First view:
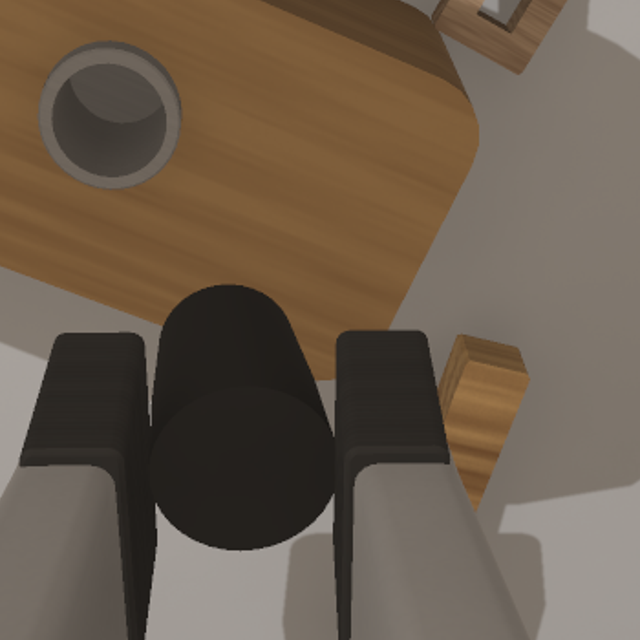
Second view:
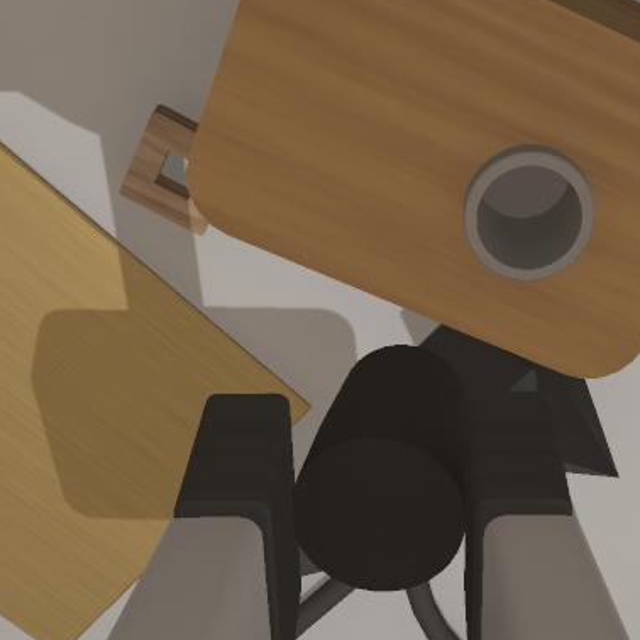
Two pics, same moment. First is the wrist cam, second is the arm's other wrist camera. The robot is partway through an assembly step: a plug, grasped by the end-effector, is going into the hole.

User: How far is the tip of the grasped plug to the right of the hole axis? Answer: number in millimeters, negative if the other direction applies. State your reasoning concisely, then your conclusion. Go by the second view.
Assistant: Tip at [403, 403], hole at [529, 218]
Gap along the axis ≈ 80.5 mm
Pushed straight in, it lands at [419, 206]
Its miss has a component of 109.5 px left
Scale that way ≈ 5.57 px/mm
Offset = 109.5 / 5.57 = 19.7 mm
Answer: -19.7

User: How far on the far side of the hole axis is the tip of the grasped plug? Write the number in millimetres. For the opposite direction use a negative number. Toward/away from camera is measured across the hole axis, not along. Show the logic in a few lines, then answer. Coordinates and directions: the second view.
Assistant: The second view: tip at [403, 403], hole at [529, 218]
The first view: tip at [226, 347], hole at [109, 121]
Let g be the gap along the axis, d the offset away from the second view's camera, and s the offset to the right in the second view
s ≈ -19.7 mm
In the second view it looks 20.3 mm out along the axis: 0.32 g + 0.94 d + 0.12 s = 20.3
In the first view it looks 21.9 mm out along the axis: 0.31 g - 0.9 d + 0.32 s = 21.9
Solving: g = 81.0 mm, d = -3.5 mm
Answer: -3.5

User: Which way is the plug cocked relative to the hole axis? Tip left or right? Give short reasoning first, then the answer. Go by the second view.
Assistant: Tip at [403, 403]
20 mm back along its center line: [386, 478]
If it were straight, that would be at [398, 478]
The difference has a component of 11.6 px left
At about 8.49 px/mm, that's 11.6 / 8.49 = 1.4 mm
Its tail end leans asin(1.4 / 20) = 4° that way, so its tip points right
Answer: Right

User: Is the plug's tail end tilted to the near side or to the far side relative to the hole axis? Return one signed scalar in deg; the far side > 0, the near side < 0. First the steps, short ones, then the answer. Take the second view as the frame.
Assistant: If it were straight, the plug would be seen about 26° from end-on
It's seen about 26° from end-on
Its tail end leans 26 - 26 = 0°
Answer: 0
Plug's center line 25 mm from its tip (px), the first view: [241, 451]
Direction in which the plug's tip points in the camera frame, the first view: [-0.08, -0.55, 0.83]
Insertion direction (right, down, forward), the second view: [0.04, -0.55, 0.83]
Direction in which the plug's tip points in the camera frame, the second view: [0.11, -0.55, 0.83]
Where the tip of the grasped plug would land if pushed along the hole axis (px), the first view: [229, 133]

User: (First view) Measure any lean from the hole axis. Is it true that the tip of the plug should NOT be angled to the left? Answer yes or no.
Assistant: yes

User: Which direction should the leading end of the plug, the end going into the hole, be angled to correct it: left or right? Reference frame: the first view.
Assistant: right
